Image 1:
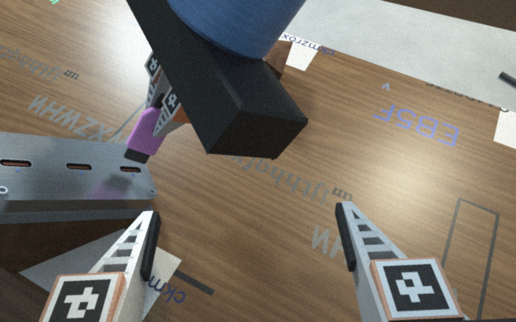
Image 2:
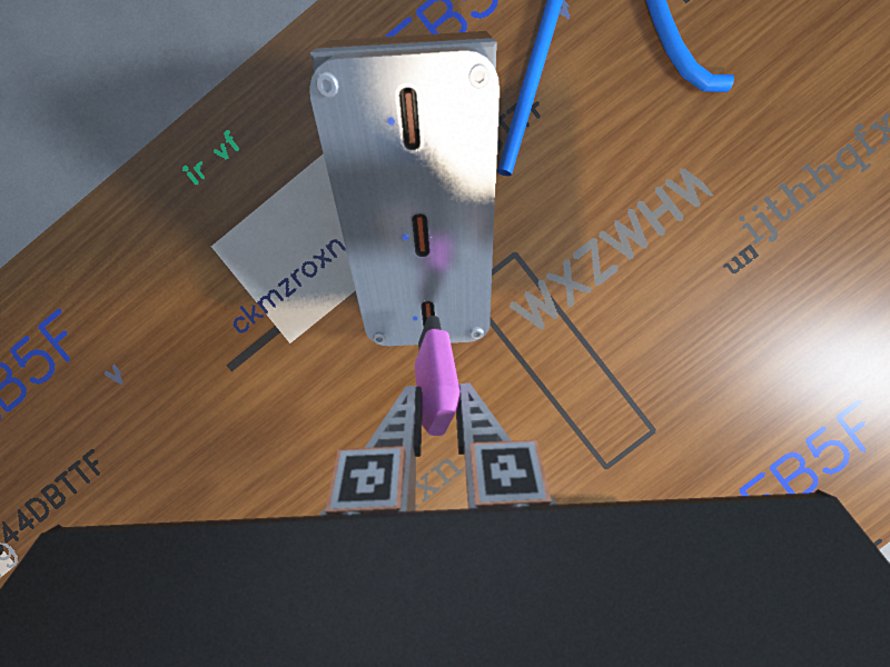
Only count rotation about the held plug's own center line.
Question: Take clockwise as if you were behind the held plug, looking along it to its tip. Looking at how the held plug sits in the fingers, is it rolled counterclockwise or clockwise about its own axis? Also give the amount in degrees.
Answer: clockwise, 20 degrees
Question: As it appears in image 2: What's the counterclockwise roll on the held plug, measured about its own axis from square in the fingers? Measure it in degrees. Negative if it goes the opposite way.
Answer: -20
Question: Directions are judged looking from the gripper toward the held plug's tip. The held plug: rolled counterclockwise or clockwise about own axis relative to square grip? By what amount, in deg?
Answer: clockwise, 20 degrees
